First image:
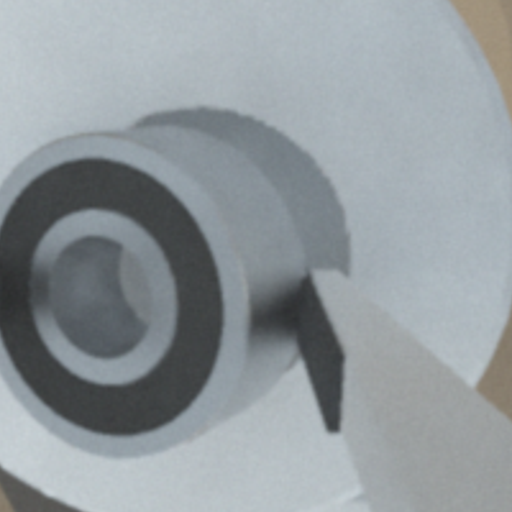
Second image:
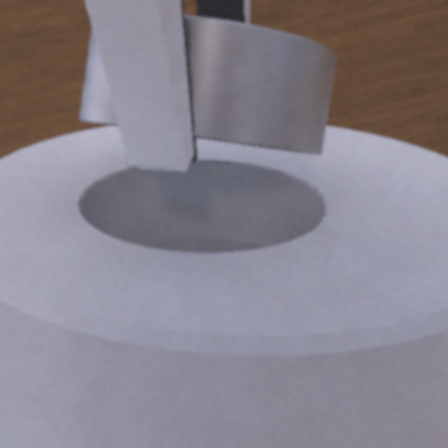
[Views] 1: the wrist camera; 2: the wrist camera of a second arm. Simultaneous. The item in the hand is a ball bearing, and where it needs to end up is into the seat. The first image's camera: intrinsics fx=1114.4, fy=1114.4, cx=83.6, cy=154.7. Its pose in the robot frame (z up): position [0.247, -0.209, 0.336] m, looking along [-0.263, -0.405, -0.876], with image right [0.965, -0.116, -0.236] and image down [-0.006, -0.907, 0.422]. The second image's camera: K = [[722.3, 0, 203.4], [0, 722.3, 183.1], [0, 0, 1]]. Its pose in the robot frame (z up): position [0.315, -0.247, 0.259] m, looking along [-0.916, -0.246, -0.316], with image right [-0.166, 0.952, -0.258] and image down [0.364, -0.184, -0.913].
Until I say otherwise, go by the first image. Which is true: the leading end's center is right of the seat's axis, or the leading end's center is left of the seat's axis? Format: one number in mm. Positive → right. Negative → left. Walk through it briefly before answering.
Leading end at [167, 275], seat at [201, 251]
Gap along the axis ≈ 7.8 mm
Pushed straight in, it lands at [181, 257]
Its miss has a component of 19.6 px left
Scale that way ≈ 8.65 px/mm
Offset = 19.6 / 8.65 = 2.3 mm
Answer: -2.3
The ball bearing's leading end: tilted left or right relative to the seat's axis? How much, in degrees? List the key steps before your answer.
Leading end at [167, 275]
10 mm back along its center line: [116, 291]
If it were straight, that would be at [145, 301]
The difference has a component of 30.6 px left
At about 9.74 px/mm, that's 30.6 / 9.74 = 3.1 mm
Its back end leans asin(3.1 / 10) = 18° that way, so its leading end points right
Answer: Right, 18°
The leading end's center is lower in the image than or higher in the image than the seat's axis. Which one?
Lower
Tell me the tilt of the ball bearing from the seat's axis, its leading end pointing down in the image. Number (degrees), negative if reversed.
4
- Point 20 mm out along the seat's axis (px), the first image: [163, 300]
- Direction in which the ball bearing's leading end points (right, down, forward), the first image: [0.57, -0.07, 0.82]
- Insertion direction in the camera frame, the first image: [0.28, -0.16, 0.95]
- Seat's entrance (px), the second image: [203, 198]
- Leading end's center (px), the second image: [200, 137]
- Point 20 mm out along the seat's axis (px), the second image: [205, 50]
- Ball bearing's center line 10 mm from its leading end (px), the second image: [211, 63]
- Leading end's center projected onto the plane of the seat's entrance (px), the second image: [199, 192]
